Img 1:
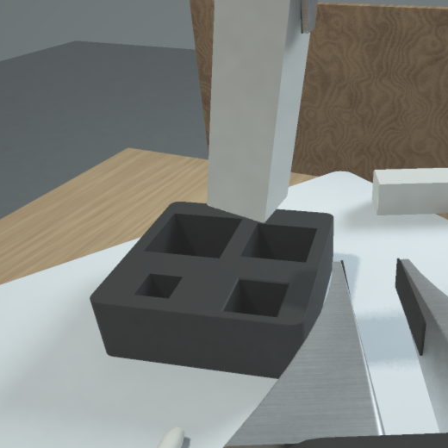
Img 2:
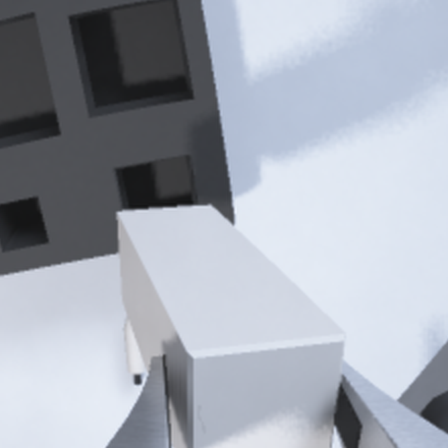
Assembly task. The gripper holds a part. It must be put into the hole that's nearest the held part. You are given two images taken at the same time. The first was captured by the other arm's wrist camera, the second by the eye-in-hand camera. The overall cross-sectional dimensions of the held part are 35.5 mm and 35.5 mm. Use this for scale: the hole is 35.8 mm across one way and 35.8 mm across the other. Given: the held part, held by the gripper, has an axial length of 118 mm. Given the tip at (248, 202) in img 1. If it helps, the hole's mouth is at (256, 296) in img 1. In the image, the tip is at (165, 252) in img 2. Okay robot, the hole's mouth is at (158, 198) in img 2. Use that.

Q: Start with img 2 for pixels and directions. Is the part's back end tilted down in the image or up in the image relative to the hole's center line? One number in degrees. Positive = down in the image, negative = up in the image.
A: -1.6

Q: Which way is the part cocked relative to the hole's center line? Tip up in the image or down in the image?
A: down

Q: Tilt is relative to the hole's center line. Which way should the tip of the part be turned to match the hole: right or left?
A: Right

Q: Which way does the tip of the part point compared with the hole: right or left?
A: Left

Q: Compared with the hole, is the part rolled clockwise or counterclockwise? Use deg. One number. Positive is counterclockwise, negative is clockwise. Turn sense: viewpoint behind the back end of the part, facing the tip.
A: -8.4

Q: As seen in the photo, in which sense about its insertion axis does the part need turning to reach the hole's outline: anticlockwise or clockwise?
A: anticlockwise

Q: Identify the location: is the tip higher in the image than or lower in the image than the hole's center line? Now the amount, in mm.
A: 3 mm lower

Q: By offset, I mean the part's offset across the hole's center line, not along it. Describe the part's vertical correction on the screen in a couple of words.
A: Move it up

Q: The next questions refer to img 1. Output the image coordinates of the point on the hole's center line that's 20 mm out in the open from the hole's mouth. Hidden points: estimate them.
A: (254, 271)

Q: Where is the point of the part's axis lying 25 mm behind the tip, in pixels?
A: (251, 163)

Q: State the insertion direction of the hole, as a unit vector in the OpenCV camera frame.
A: [0.02, 0.83, 0.55]

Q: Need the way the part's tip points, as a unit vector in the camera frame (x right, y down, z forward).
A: [-0.14, 0.81, 0.57]

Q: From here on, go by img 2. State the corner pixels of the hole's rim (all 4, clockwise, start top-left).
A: (115, 169), (188, 156), (200, 226), (129, 238)

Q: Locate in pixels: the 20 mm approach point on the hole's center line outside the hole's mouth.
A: (159, 209)

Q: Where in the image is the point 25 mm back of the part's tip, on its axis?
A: (178, 273)

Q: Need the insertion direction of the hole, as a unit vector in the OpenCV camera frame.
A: [-0.03, -0.48, 0.88]

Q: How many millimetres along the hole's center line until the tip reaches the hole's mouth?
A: 72 mm

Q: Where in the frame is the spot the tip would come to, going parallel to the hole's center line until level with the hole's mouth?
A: (160, 203)

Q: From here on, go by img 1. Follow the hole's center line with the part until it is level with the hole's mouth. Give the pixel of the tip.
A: (256, 298)
